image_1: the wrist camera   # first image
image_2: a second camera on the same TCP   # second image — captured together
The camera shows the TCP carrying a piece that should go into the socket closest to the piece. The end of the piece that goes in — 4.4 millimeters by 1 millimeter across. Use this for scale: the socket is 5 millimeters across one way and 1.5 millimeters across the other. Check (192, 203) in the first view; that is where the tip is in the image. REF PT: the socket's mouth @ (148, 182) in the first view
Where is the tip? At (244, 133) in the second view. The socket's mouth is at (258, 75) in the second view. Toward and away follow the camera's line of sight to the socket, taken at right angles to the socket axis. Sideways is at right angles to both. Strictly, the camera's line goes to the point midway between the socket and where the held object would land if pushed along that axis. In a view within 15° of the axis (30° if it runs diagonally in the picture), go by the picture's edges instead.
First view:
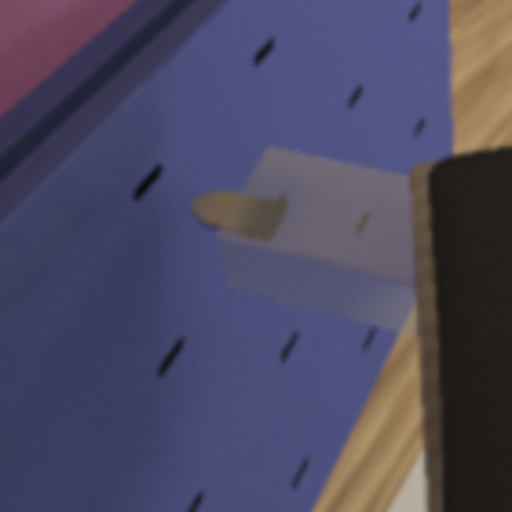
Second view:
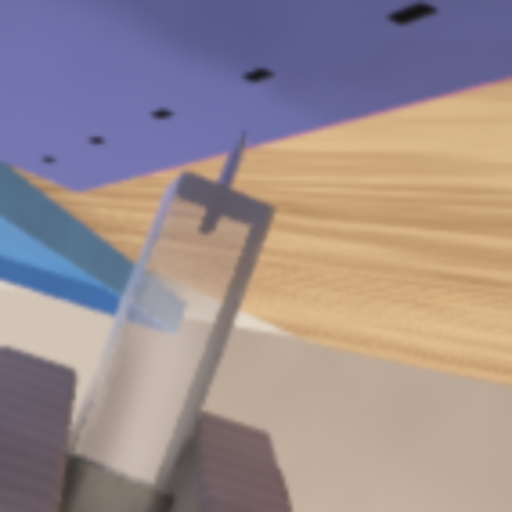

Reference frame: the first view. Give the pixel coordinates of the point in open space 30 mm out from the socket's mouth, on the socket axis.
(421, 235)

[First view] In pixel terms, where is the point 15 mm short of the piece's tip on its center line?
(329, 234)

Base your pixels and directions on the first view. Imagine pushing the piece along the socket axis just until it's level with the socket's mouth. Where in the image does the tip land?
(139, 192)

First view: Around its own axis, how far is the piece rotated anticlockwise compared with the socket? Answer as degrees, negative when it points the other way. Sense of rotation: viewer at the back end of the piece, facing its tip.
13

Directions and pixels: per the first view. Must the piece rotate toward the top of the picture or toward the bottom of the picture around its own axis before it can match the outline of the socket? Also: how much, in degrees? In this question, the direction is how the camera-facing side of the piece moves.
13° up

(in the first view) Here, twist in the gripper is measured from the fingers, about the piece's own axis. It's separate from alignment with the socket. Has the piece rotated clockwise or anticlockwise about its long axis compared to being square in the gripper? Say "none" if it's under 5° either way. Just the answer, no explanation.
none

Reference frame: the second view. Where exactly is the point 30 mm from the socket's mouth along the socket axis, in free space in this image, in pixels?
(151, 385)

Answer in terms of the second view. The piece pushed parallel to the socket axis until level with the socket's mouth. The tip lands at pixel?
(264, 72)

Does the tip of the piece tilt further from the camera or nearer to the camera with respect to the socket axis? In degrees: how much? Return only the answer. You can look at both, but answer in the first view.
1° nearer

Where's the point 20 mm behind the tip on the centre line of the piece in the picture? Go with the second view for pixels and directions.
(164, 340)

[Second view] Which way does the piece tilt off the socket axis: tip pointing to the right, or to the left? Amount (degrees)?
2° right
